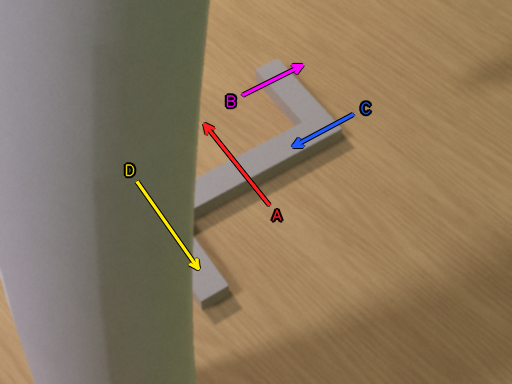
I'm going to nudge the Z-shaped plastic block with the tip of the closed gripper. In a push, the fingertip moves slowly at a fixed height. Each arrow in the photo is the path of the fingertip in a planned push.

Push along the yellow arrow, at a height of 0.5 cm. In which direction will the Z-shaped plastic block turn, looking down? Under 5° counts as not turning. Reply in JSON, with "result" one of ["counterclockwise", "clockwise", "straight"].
{"result": "counterclockwise"}
